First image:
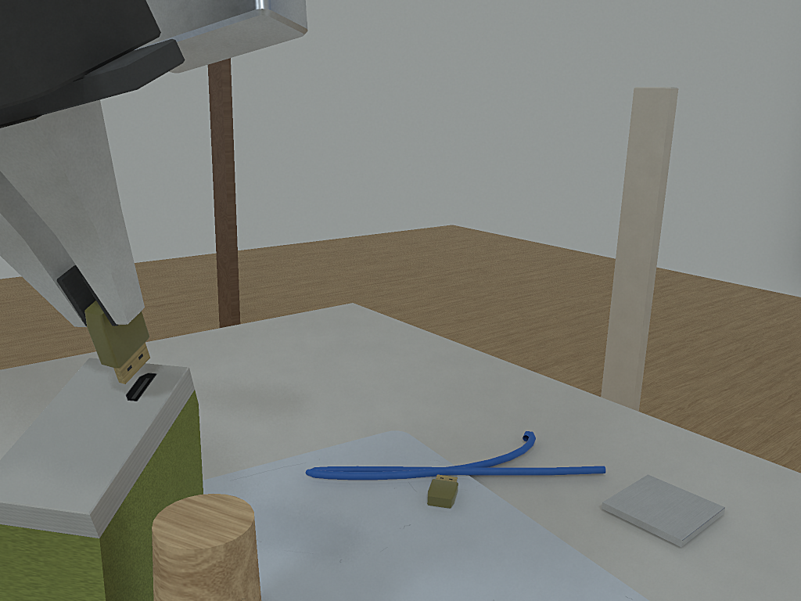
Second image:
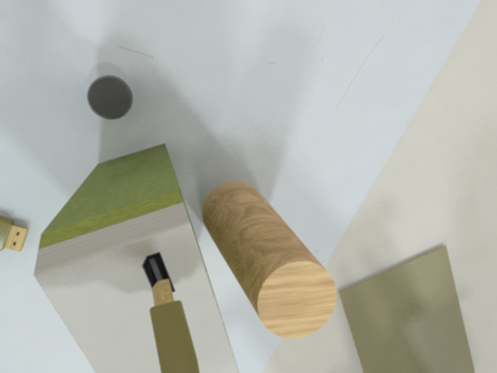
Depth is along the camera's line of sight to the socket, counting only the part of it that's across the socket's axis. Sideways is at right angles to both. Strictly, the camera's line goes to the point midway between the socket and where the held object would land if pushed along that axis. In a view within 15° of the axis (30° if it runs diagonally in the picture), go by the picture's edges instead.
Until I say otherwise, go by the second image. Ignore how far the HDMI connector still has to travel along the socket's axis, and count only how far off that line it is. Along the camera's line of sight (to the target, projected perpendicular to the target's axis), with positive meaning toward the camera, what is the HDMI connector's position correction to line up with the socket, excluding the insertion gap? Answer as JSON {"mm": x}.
{"mm": 0.9}
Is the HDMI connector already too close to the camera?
No
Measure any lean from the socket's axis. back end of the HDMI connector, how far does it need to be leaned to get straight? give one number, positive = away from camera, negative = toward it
-4.0°
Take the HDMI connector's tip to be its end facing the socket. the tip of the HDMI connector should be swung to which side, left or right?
right
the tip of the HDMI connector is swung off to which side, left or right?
left
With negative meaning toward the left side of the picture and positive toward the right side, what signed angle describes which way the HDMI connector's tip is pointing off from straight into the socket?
-2.0°
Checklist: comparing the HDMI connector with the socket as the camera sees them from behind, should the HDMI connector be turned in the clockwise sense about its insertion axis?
No
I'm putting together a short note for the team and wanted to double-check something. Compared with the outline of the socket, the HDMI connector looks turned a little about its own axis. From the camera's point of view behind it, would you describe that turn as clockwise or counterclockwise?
Clockwise
